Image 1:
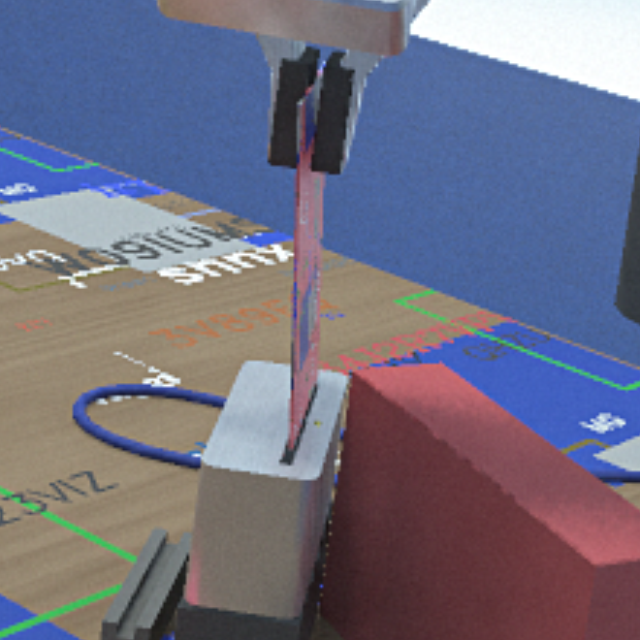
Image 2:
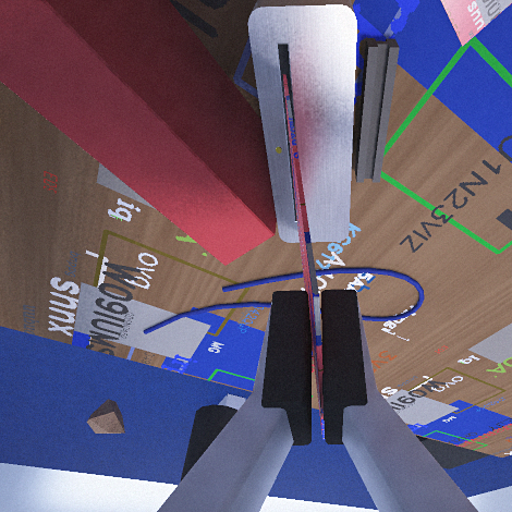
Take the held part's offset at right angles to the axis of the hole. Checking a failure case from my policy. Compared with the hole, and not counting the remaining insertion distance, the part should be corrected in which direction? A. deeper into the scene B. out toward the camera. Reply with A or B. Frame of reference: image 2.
B
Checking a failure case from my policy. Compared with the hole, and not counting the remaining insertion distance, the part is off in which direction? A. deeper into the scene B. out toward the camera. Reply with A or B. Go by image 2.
A
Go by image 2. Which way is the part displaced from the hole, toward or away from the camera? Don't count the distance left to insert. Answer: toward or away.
away
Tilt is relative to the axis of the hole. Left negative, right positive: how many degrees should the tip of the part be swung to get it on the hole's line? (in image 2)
6°
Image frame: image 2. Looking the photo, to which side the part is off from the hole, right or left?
Right
